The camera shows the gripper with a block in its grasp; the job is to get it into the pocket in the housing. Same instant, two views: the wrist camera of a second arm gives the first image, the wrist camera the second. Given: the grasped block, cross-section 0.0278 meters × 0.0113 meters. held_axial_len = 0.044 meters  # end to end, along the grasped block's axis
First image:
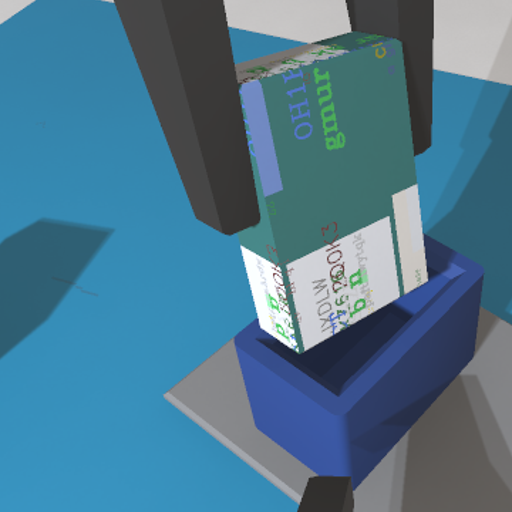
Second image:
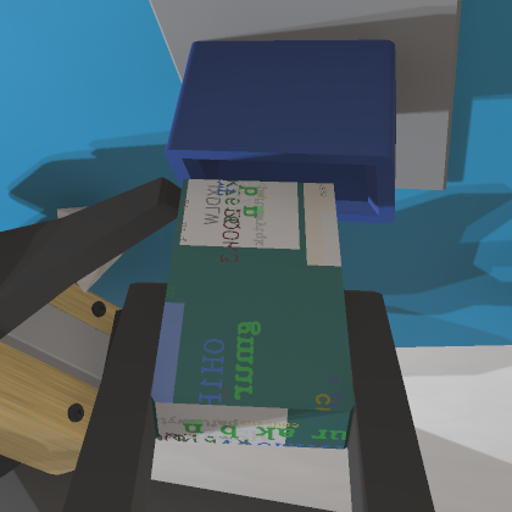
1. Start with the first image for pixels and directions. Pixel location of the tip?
(347, 306)
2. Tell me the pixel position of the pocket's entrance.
(365, 303)
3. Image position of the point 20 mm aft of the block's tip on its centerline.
(329, 202)
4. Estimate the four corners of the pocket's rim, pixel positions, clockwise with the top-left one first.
(271, 336), (389, 236), (451, 272), (337, 382)
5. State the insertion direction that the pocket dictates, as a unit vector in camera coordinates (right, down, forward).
[-0.05, 0.69, 0.72]
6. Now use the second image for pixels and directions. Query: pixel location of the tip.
(257, 200)
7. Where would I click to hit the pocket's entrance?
(282, 187)
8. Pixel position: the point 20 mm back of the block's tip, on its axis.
(255, 287)
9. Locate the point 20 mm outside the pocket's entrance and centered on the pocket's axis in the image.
(269, 289)
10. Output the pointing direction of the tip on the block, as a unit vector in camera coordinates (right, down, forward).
[0.05, -0.58, 0.81]
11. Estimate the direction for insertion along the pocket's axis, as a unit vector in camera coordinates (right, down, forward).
[0.15, -0.78, 0.60]
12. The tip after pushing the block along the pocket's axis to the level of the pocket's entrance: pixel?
(259, 186)
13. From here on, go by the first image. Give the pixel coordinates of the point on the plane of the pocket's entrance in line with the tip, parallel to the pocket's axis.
(348, 317)
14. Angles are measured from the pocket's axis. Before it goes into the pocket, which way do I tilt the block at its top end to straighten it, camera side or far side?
Camera side
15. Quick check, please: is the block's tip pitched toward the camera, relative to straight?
Yes
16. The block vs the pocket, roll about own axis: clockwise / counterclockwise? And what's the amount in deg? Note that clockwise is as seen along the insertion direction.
9 deg clockwise
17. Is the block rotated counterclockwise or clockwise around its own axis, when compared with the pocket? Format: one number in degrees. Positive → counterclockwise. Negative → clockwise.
-9
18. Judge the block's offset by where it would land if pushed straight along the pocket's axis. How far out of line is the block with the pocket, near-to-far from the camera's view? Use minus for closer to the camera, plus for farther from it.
-3.1 mm
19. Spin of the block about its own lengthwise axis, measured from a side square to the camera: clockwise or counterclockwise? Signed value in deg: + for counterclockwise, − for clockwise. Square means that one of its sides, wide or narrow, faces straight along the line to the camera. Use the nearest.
32
